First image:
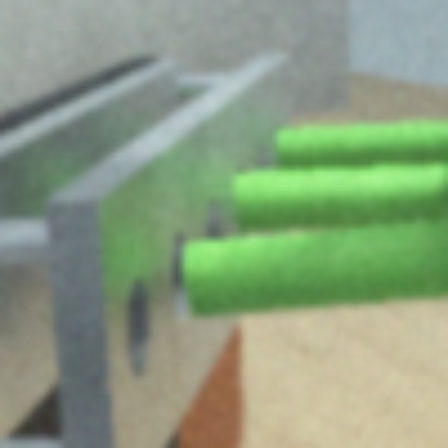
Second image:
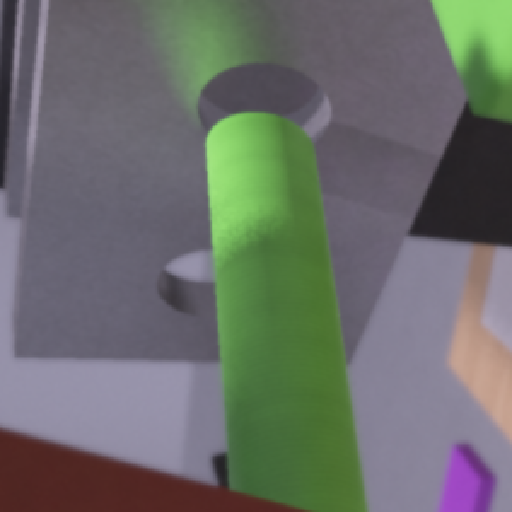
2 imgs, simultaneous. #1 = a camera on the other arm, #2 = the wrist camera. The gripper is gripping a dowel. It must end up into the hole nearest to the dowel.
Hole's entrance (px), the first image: x=180, y=276
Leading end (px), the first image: x=192, y=281
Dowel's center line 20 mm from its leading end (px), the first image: x=339, y=268
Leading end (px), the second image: x=261, y=150
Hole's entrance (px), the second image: x=266, y=111
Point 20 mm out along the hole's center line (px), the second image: x=298, y=252
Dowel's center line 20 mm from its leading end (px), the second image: x=277, y=292
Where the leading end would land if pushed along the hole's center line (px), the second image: x=258, y=136
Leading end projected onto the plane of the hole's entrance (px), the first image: x=176, y=281
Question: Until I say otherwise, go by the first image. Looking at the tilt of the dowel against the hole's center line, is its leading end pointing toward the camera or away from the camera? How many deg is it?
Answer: 1 deg away
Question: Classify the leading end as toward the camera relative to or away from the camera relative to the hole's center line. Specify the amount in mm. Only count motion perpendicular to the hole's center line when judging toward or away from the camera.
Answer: 3.4 mm toward
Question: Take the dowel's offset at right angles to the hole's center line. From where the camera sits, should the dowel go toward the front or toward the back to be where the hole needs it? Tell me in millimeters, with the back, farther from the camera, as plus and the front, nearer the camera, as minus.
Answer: +3.4 mm
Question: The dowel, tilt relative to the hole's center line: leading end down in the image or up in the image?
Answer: Down
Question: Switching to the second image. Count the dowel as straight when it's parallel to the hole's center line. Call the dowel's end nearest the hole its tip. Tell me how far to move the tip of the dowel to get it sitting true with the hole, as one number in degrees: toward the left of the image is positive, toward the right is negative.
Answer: 4°
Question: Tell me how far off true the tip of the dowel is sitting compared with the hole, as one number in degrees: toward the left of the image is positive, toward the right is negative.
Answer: -4°
